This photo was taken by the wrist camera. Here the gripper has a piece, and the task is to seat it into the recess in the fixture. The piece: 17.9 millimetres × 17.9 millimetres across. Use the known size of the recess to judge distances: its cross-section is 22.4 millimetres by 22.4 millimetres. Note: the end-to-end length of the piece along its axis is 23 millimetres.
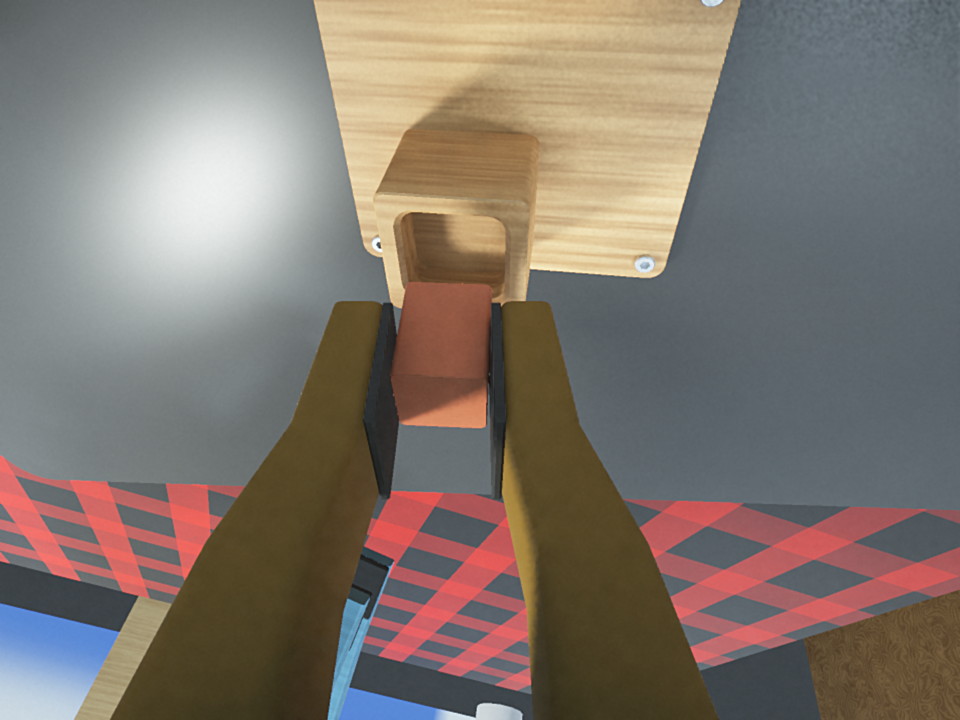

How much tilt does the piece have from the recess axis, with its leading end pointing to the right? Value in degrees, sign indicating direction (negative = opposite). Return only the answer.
-6

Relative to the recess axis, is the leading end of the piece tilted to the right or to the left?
left

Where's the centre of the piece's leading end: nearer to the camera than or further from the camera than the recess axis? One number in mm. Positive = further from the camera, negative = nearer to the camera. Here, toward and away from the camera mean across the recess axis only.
6.5

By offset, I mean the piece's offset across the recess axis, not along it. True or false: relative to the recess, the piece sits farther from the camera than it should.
True

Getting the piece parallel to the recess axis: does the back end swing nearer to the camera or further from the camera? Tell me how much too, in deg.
3 degrees nearer

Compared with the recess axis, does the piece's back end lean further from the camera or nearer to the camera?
further

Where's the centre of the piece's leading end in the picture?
(450, 311)

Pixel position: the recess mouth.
(453, 261)

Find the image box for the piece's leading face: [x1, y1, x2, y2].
[405, 280, 492, 339]

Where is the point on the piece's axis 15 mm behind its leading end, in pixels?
(444, 367)

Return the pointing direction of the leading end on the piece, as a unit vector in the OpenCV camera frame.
[0.05, -0.80, 0.60]

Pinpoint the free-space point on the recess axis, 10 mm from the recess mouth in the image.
(444, 291)

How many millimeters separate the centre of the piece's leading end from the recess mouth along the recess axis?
8.7 mm

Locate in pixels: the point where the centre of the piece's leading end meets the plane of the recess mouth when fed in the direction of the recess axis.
(457, 285)

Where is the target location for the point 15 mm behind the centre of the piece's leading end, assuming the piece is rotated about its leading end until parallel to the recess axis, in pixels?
(437, 363)
